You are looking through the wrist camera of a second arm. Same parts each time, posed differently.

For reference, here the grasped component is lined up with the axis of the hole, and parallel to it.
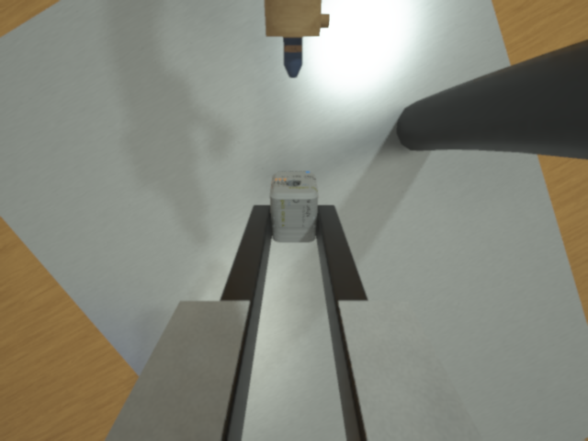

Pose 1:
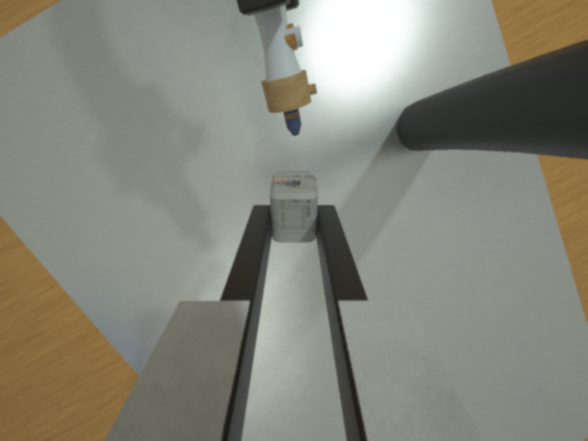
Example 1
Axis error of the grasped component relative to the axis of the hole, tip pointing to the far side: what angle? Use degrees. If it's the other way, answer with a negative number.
-1
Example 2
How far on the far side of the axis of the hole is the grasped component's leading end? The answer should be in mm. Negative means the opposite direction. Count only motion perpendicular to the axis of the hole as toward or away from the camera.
+10.5
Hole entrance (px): (293, 182)
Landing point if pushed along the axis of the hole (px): (295, 174)
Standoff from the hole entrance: 22.1 mm

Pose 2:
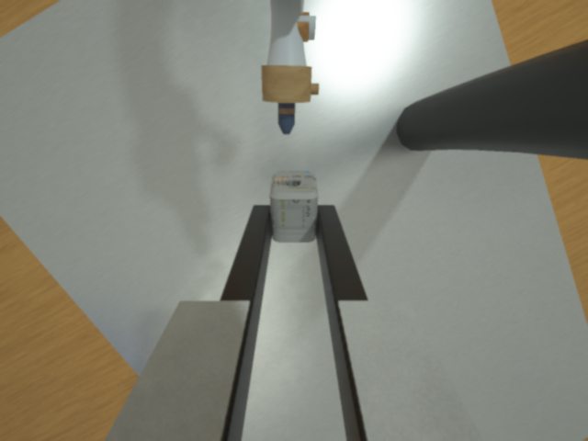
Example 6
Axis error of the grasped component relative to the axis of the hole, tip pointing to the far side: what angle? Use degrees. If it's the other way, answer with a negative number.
-7
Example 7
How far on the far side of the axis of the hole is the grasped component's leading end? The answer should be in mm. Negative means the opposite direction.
-1.9
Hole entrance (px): (293, 182)
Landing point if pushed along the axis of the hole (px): (287, 184)
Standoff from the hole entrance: 26.4 mm

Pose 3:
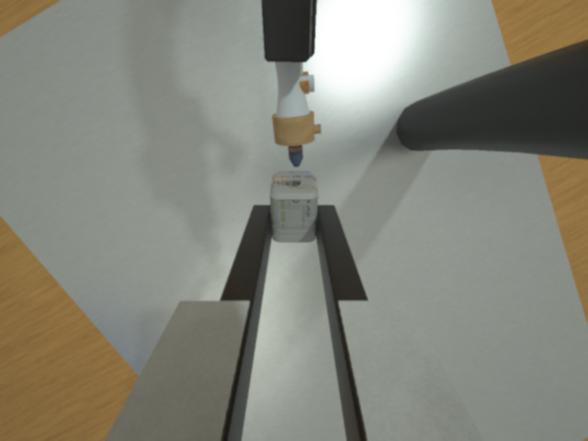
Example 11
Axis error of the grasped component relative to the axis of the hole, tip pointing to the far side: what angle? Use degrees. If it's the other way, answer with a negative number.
-4
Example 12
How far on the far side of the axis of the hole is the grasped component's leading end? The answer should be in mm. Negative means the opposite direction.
+11.2
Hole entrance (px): (293, 182)
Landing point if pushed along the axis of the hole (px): (296, 173)
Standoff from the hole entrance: 4.6 mm

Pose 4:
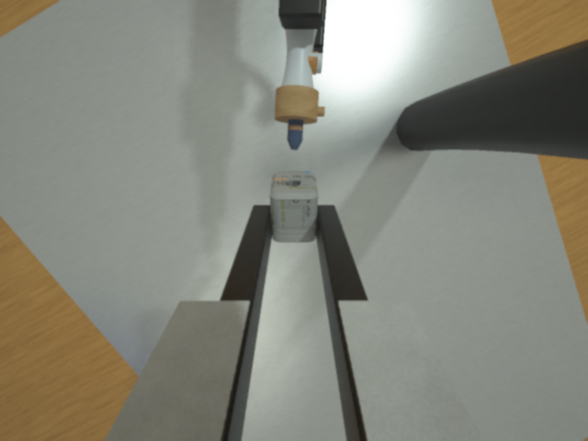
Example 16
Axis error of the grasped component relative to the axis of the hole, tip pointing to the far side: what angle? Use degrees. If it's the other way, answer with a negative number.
-25
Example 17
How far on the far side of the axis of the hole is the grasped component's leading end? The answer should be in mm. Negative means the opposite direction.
+4.1
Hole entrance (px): (293, 182)
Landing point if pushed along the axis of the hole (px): (294, 179)
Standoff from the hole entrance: 16.6 mm
